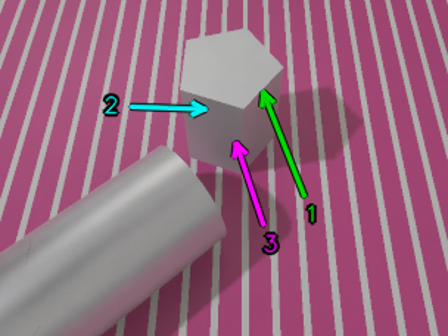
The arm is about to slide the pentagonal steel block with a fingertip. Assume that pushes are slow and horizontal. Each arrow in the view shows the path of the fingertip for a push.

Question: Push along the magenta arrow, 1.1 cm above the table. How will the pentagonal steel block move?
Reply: It slides along with almost no turn.
